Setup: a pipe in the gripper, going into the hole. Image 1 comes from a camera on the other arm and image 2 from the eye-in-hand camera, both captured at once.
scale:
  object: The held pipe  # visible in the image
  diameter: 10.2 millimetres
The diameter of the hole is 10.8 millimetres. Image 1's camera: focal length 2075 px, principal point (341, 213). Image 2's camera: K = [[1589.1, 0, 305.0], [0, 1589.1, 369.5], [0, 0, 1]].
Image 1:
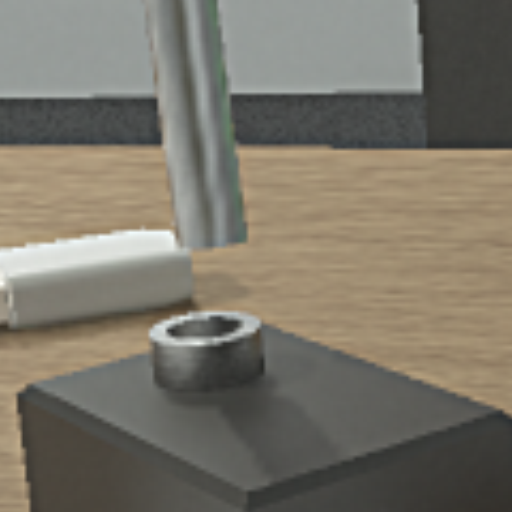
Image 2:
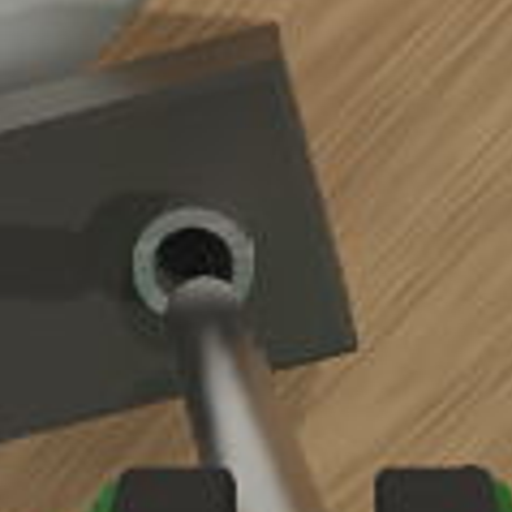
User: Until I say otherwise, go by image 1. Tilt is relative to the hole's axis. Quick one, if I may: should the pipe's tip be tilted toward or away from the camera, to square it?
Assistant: Away
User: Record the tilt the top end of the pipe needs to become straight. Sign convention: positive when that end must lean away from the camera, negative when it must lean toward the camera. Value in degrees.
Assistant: -7°
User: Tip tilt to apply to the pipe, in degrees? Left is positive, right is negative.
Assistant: +2°
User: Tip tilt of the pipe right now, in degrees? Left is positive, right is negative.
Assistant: -2°
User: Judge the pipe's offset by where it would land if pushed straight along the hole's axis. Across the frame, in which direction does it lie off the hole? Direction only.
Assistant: right
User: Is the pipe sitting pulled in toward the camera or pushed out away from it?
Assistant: Pushed out away from the camera, 2.4 mm.
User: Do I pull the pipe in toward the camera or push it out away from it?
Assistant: Pull it in toward the camera, 2.4 mm.
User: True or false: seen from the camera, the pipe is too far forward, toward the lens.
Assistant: False
